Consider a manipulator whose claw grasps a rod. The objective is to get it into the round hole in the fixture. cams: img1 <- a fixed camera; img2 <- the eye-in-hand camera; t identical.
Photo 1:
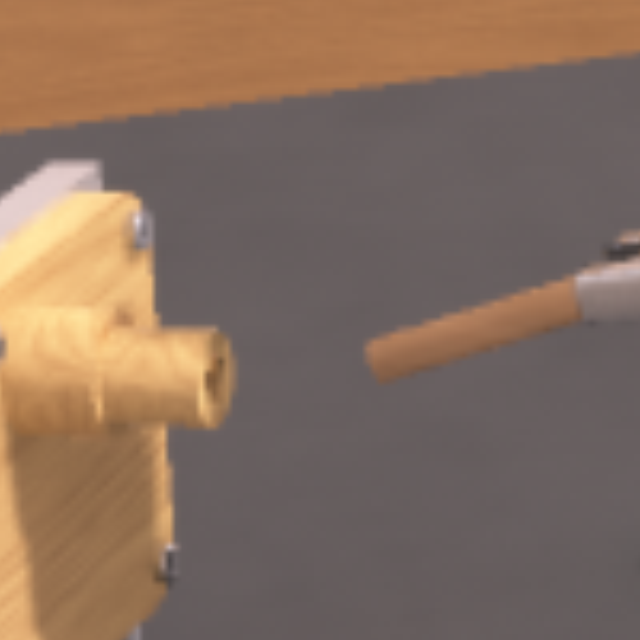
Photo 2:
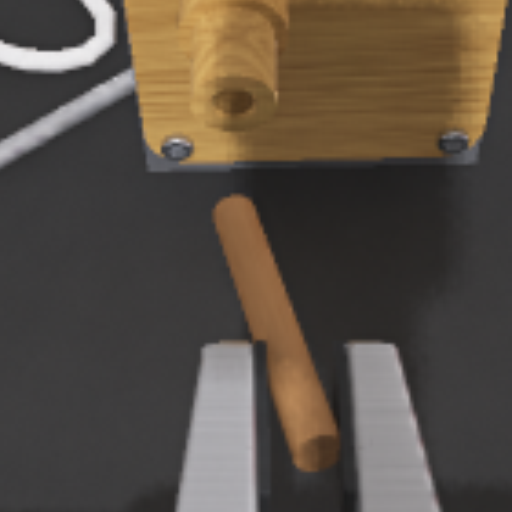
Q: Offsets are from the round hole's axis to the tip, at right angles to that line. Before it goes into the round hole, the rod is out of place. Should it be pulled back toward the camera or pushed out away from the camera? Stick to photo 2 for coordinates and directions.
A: Pushed out

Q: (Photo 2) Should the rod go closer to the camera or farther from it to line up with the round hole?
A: Farther

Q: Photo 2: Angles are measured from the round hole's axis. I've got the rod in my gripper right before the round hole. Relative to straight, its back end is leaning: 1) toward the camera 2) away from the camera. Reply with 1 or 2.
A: 1

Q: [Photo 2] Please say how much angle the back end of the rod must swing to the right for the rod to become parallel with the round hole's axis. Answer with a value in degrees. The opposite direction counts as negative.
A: -12

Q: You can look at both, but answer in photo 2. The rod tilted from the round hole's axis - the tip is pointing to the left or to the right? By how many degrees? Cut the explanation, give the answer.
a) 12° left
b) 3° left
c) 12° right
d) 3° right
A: a
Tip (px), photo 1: (374, 362)
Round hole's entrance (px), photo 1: (215, 379)
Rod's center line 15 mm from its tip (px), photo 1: (492, 325)
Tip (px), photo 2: (233, 212)
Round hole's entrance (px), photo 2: (233, 104)
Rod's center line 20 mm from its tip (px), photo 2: (269, 314)
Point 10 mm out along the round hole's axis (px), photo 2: (234, 161)
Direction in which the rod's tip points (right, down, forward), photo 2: [-0.20, -0.63, 0.75]
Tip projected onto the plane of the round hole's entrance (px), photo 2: (232, 88)
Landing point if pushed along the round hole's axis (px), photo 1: (213, 354)

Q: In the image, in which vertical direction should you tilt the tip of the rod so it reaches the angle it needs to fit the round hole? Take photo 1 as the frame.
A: Up
